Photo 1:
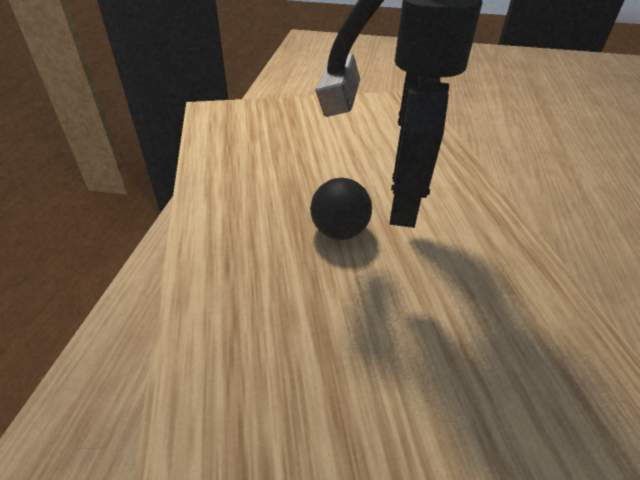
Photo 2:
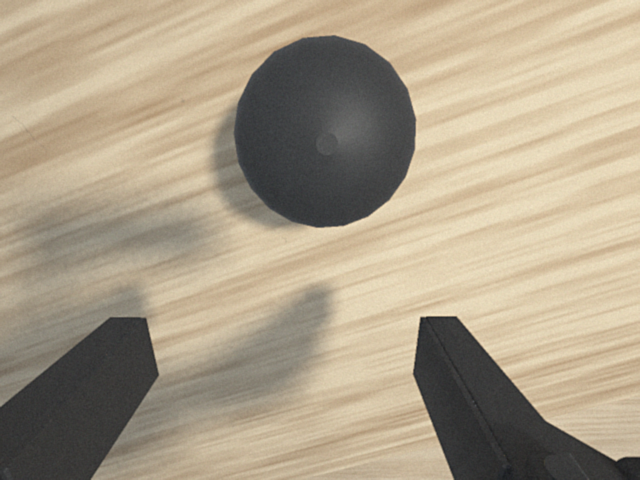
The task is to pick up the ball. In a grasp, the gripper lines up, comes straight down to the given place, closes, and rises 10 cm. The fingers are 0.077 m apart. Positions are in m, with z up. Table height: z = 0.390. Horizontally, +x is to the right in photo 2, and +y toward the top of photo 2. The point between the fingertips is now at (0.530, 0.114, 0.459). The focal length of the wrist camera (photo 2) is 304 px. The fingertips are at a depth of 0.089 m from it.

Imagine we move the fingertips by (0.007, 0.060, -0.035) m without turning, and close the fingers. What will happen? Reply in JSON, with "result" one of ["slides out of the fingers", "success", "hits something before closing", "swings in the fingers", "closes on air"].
{"result": "success"}

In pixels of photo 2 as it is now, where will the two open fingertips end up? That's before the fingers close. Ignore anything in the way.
(195, 131) and (423, 130)

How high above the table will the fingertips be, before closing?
0.034 m

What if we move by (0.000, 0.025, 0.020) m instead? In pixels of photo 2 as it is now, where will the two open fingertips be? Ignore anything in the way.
(80, 312) and (458, 311)

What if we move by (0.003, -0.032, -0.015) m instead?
(198, 390) and (402, 389)

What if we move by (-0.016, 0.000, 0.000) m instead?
(97, 347) and (360, 346)

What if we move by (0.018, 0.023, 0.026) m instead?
(156, 337) and (562, 336)

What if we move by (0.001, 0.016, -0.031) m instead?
(191, 255) and (398, 254)

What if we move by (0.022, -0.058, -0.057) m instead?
(270, 364) and (413, 363)

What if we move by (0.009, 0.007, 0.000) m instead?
(179, 325) and (448, 324)
